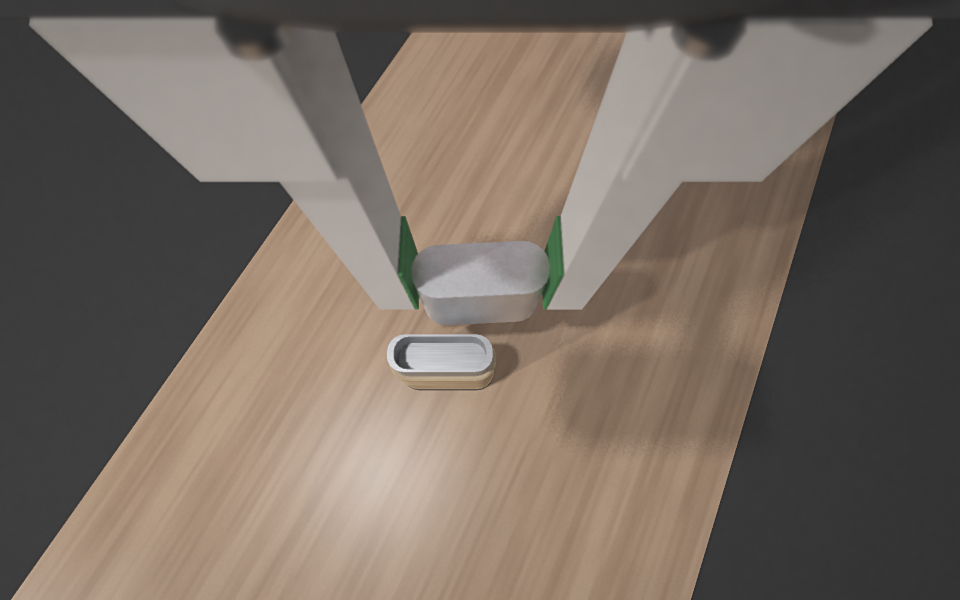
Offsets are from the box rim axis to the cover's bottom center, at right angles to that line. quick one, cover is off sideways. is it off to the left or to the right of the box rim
to the right
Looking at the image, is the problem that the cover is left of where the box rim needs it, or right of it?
It's right of it.
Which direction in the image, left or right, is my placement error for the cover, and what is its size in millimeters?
Right, 14 mm
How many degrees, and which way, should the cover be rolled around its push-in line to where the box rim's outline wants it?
2.9° clockwise.
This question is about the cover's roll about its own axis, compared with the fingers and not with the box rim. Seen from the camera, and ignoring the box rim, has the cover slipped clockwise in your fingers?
No
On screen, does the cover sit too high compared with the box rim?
Yes
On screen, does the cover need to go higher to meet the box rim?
No
